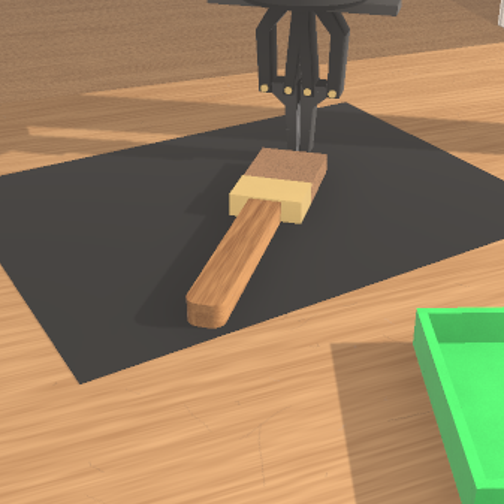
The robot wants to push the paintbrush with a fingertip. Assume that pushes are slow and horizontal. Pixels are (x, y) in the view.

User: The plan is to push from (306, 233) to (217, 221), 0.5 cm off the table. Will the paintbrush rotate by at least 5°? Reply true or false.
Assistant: true
